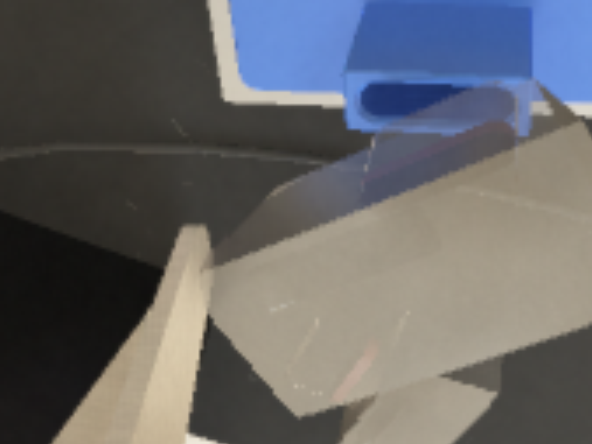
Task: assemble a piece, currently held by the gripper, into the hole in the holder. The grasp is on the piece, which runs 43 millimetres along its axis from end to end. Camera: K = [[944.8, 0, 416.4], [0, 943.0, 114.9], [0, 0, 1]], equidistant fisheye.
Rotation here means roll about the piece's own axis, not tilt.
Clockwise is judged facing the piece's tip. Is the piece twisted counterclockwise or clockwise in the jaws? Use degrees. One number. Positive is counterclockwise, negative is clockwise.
-28
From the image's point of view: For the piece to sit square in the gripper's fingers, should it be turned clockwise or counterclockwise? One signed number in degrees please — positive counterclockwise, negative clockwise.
-28
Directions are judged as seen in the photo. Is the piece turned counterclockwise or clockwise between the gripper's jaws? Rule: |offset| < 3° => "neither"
Counterclockwise
